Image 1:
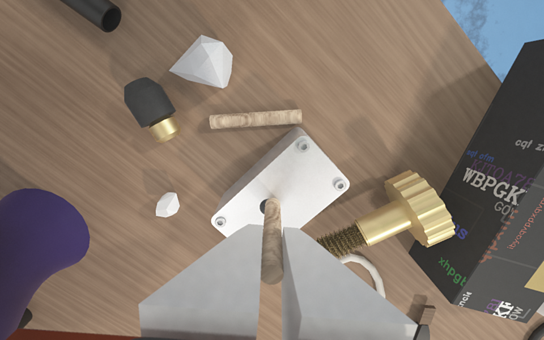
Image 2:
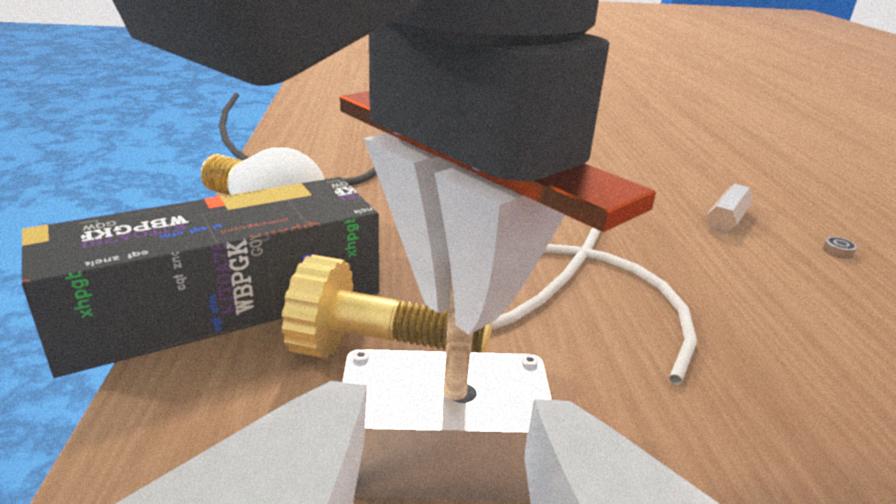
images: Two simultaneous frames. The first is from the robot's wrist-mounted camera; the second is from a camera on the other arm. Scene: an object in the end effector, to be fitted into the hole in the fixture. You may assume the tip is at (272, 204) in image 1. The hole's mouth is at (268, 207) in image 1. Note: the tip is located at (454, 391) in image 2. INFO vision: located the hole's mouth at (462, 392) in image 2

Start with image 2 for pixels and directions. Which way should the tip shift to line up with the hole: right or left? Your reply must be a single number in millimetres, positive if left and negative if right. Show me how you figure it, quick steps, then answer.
Tip at (454, 391), hole at (462, 392)
Gap along the axis ≈ 0.2 mm
Pushed straight in, it lands at (454, 391)
Its miss has a component of 7.9 px left
Scale that way ≈ 2.64 px/mm
Offset = 7.9 / 2.64 = 3.0 mm
Answer: -3.0
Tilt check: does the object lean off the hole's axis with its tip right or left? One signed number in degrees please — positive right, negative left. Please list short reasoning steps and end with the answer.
Tip at (454, 391)
20 mm back along its center line: (458, 349)
If it were straight, that would be at (457, 349)
The difference has a component of 0.5 px right
At about 2.75 px/mm, that's 0.5 / 2.75 = 0.2 mm
Its tail end leans asin(0.2 / 20) = 1° that way, so its tip points left
Answer: -1
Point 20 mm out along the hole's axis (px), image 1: (268, 224)
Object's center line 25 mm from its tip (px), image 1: (272, 226)
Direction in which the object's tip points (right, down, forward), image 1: [0.01, -0.30, 0.95]
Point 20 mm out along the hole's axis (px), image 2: (466, 351)
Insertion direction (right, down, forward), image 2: [-0.05, 0.87, 0.49]
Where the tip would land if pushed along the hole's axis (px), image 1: (272, 204)
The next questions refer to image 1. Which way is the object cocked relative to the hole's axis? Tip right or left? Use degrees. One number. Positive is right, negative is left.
1
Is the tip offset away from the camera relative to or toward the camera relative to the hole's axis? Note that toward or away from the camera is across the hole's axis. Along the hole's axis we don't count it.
Toward
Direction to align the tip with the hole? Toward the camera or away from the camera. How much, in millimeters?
Away, 1.7 mm
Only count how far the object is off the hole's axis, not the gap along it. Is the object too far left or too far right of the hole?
right
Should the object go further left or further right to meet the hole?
left
